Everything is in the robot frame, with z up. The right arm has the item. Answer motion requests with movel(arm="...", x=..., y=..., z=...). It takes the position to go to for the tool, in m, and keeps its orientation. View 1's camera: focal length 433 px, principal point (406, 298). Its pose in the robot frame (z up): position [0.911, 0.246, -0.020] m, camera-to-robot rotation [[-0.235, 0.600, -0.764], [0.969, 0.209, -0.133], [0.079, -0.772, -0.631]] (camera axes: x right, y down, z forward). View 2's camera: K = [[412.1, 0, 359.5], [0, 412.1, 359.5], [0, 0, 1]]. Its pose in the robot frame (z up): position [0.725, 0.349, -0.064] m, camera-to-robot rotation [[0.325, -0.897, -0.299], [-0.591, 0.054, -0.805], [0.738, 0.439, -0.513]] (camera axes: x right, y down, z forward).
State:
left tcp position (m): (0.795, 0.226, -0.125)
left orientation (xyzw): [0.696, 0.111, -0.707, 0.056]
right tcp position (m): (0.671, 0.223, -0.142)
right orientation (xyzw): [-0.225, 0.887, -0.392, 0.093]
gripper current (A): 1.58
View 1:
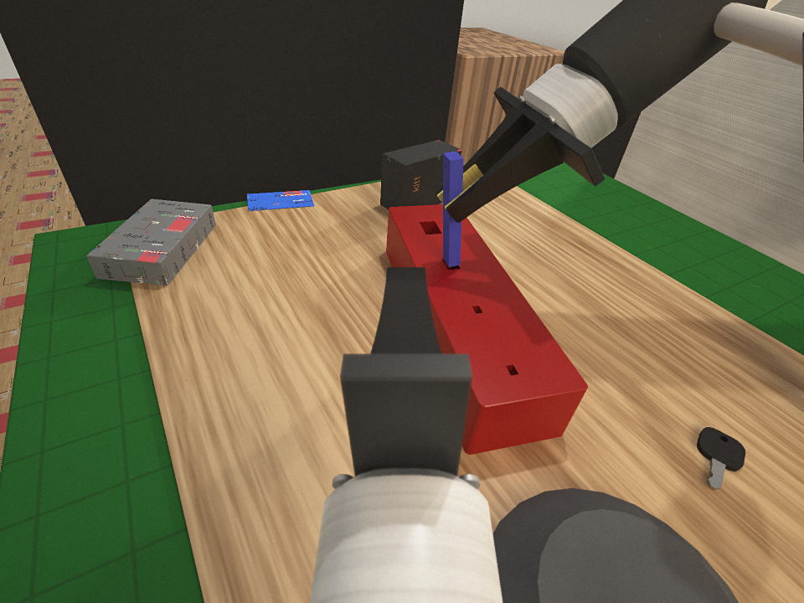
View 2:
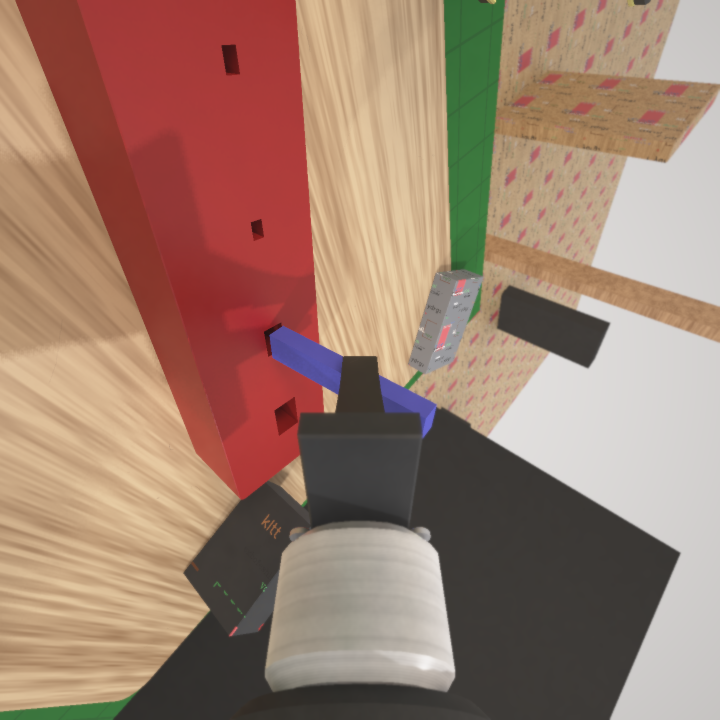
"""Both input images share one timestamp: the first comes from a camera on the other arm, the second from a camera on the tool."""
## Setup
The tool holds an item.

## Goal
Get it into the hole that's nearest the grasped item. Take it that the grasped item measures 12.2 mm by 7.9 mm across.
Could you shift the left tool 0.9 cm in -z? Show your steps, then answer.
Now at (0.795, 0.226, -0.125)
Move by (0.000, 0.000, -0.009)
x: 0.795 + 0.000 = 0.795
y: 0.226 + 0.000 = 0.226
z: -0.125 - 0.009 = -0.134
Answer: movel(arm="left", x=0.795, y=0.226, z=-0.134)
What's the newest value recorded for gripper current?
1.58 A
